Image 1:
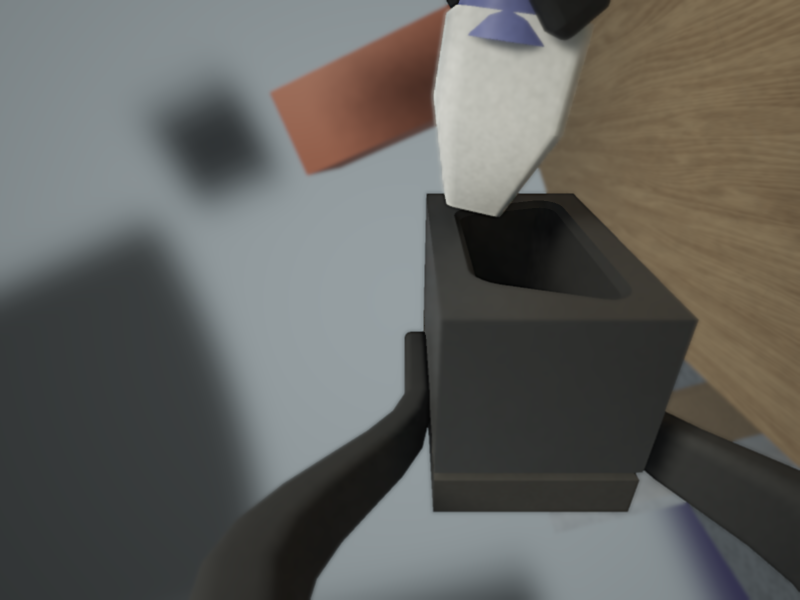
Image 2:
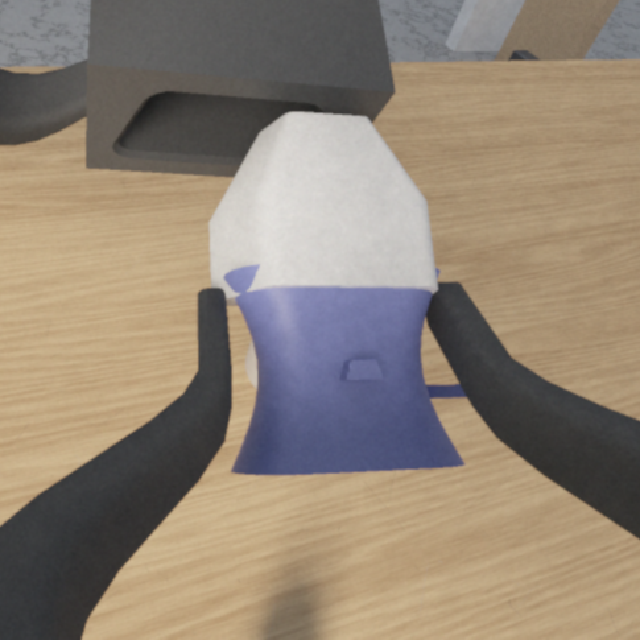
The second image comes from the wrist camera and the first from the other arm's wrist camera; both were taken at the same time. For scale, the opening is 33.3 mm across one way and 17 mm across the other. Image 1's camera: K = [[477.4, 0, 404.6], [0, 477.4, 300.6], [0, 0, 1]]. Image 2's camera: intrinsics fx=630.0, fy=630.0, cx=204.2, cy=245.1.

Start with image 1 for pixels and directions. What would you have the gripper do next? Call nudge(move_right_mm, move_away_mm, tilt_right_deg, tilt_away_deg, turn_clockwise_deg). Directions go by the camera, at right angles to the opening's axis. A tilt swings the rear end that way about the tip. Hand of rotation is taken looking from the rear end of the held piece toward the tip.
nudge(9.2, -11.0, -7, -3, -1)
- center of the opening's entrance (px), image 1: [525, 239]
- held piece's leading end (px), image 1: [469, 197]
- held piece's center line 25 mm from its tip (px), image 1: [504, 25]
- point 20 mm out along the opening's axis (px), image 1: [545, 90]
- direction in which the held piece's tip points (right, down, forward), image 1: [-0.14, 0.87, 0.48]
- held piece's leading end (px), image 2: [319, 127]
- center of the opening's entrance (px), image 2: [227, 133]
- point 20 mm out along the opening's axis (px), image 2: [233, 250]
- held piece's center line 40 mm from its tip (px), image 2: [342, 401]
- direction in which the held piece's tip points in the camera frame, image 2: [-0.03, -0.96, 0.26]
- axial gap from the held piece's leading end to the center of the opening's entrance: 2.2 mm
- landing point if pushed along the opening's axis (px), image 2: [318, 114]
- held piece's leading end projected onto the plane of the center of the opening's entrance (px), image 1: [468, 210]
